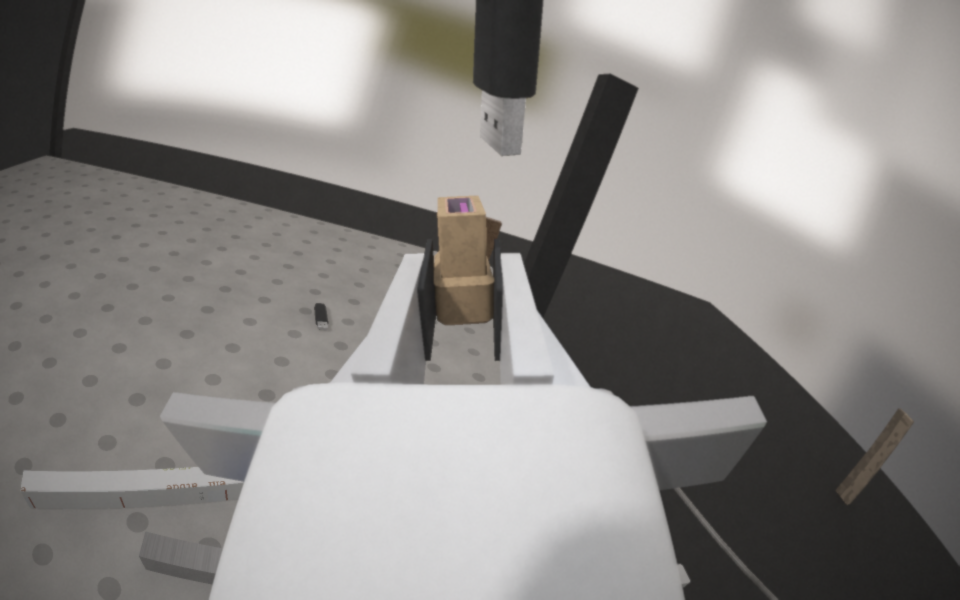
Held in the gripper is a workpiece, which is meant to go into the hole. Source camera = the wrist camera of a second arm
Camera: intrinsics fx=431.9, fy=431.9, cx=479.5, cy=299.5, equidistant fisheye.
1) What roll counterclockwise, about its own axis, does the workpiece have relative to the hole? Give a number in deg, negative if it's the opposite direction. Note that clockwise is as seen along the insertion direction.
15
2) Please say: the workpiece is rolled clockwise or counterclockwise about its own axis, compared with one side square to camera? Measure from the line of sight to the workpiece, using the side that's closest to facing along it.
counterclockwise
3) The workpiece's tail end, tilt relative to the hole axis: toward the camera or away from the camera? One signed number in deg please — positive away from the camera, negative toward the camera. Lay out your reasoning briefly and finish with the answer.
If it were straight, the workpiece would be seen about 84° from end-on
It's seen about 70° from end-on
Its tail end leans 84 - 70 = 14° toward the camera, so its tip points away from the camera
=> -14
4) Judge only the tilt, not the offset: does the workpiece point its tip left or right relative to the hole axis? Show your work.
Tip at (499, 145)
20 mm back along its center line: (505, 50)
If it were straight, that would be at (498, 50)
The difference has a component of 5.6 px right
At about 5.17 px/mm, that's 5.6 / 5.17 = 1.1 mm
Its tail end leans asin(1.1 / 20) = 3° that way, so its tip points left
=> left
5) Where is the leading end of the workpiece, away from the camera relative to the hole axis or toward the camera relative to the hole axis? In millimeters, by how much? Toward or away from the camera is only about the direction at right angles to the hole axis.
away, 0.9 mm
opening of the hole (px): (459, 204)
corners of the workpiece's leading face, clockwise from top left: (479, 137), (498, 136), (521, 155), (500, 156)
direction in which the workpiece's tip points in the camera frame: [-0.04, 0.76, 0.64]
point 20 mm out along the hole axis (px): (456, 110)
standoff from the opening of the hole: 12.3 mm
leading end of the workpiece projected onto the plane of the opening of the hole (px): (499, 203)
